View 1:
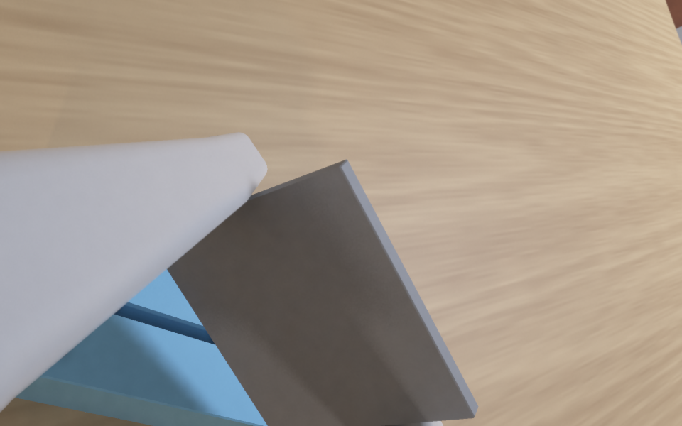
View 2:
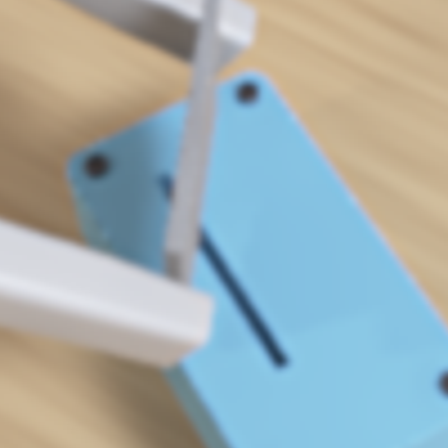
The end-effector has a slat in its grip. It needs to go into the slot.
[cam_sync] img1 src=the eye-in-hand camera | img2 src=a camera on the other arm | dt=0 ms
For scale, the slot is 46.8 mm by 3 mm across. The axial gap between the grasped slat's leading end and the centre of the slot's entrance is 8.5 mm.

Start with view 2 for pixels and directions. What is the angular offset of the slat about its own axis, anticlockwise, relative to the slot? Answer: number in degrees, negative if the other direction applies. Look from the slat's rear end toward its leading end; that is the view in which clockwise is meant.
-36
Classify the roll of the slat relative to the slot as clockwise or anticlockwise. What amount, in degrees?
36° clockwise
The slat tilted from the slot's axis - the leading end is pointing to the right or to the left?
left
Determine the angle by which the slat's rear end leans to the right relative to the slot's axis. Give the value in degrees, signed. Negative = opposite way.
+3
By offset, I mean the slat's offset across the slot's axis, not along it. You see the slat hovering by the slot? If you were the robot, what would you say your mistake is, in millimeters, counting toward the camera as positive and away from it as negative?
-3.1 mm
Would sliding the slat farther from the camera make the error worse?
Yes
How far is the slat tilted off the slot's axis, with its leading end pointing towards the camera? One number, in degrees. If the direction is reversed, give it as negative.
-7
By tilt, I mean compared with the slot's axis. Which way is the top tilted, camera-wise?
Toward the camera.
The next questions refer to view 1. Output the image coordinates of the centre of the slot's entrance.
(213, 336)
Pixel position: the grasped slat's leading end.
(216, 336)
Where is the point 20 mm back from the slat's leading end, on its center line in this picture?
(293, 320)
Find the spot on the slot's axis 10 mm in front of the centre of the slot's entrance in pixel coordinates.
(242, 327)
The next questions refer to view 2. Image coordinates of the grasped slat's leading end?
(192, 231)
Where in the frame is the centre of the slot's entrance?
(220, 266)
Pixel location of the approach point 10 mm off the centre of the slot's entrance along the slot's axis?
(217, 239)
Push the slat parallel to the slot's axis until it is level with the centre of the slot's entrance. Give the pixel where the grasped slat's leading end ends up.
(195, 255)
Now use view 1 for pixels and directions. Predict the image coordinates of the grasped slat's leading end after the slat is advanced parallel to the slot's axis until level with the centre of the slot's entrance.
(192, 344)
